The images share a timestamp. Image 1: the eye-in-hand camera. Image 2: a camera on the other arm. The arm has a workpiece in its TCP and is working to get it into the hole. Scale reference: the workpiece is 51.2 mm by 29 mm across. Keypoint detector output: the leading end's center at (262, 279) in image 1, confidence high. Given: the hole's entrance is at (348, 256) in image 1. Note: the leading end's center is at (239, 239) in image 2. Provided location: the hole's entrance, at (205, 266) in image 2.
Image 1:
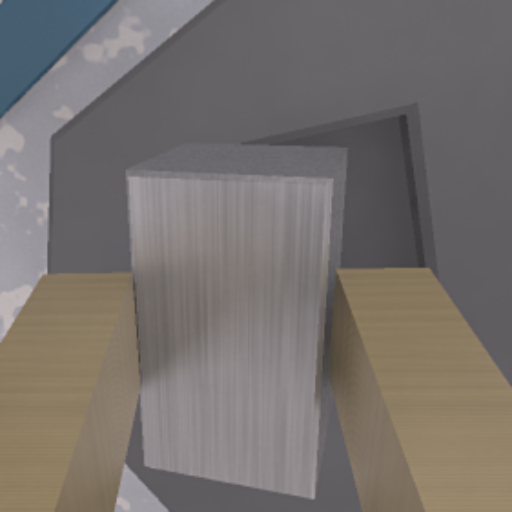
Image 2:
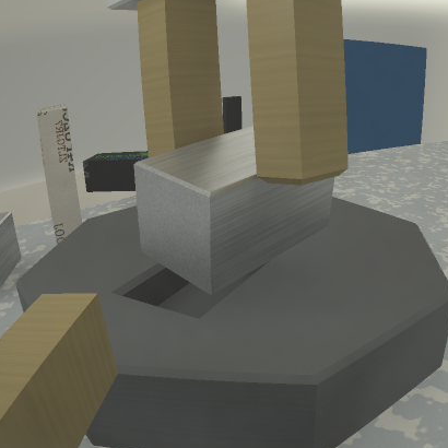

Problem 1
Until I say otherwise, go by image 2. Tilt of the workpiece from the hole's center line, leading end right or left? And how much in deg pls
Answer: 3.0 degrees left
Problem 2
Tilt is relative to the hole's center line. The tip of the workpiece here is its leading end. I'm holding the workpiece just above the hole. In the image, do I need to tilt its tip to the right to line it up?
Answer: Yes
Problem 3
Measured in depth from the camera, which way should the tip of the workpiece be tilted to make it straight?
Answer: Toward the camera
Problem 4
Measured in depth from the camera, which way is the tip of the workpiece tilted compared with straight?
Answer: Away from the camera
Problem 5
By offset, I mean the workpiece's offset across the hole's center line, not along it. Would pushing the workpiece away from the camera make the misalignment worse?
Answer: No
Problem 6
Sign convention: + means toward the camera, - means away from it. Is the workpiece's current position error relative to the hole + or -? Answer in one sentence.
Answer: The error is +.
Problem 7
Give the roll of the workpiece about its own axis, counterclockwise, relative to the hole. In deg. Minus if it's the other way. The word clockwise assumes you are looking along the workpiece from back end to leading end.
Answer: -12.7
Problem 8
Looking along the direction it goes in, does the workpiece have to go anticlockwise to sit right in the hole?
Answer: Yes
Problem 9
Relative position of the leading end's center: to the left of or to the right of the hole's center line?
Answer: right
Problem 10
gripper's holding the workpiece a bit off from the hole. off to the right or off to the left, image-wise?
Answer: to the right
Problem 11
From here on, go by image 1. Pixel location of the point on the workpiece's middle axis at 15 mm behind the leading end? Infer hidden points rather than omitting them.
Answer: (244, 310)
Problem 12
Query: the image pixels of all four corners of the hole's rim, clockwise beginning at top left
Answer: (250, 150), (408, 115), (437, 352), (300, 370)
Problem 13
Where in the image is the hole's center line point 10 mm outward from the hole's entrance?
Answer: (352, 276)
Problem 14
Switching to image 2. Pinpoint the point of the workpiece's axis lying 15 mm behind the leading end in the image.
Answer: (241, 194)
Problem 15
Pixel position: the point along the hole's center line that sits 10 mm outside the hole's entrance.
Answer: (203, 239)
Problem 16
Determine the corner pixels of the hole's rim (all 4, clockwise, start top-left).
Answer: (119, 291), (211, 233), (281, 246), (197, 313)
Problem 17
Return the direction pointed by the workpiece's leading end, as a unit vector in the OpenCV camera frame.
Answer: [-0.08, 0.81, 0.58]
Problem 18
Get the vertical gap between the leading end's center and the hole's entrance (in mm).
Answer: 14
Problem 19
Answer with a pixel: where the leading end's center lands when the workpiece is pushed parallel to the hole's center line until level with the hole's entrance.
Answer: (241, 282)
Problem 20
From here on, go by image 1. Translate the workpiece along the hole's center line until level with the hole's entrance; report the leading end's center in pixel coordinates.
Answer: (266, 250)
